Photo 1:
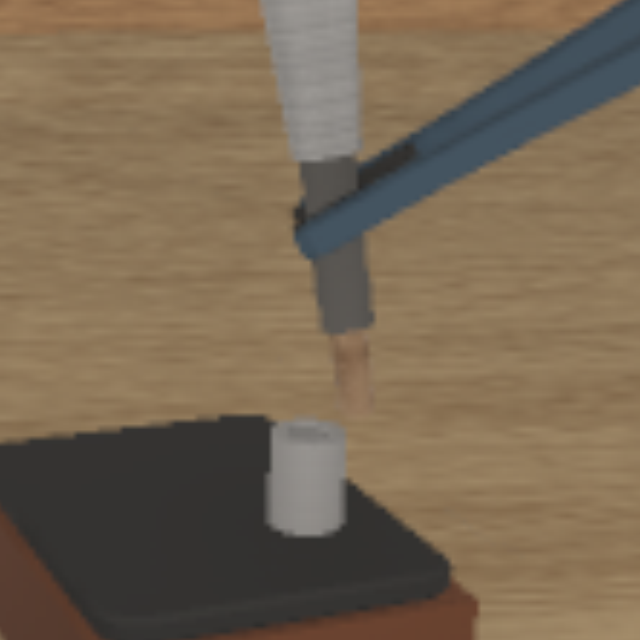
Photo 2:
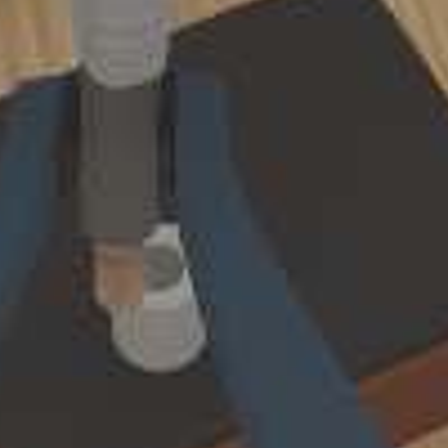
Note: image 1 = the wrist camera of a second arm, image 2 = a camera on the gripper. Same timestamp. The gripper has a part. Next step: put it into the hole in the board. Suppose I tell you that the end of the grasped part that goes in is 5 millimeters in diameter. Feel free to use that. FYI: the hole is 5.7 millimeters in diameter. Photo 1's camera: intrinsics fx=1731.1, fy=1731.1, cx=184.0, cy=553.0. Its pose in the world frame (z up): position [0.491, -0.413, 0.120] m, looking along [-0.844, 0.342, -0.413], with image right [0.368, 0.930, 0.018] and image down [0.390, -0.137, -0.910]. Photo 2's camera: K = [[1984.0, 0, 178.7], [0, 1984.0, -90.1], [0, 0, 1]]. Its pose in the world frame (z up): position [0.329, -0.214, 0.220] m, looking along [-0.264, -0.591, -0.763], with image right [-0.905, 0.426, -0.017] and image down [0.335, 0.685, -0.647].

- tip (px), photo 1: (357,413)
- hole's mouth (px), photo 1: (309,431)
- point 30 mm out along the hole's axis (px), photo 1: (319,217)
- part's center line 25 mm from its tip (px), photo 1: (336,231)
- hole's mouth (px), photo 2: (157,265)
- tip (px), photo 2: (120,300)
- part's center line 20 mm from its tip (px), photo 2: (120,165)
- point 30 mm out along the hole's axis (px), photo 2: (149,103)
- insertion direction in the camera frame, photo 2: [0.02, 0.65, 0.76]
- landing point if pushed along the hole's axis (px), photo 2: (122,320)
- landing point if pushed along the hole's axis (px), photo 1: (356,442)
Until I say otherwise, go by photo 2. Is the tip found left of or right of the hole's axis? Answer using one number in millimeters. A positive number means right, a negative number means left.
-4.0
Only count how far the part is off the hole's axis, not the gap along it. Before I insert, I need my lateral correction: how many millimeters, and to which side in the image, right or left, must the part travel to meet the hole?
4.0 mm, right
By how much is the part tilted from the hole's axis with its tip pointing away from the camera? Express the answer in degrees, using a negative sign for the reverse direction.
-10
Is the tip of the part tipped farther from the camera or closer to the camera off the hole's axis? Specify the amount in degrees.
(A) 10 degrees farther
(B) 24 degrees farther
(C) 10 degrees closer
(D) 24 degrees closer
C
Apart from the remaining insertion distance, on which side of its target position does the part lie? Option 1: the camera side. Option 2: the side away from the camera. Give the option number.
1
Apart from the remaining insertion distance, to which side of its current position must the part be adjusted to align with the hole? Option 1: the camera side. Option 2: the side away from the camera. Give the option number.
2
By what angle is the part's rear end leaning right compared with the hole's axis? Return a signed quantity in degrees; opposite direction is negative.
3
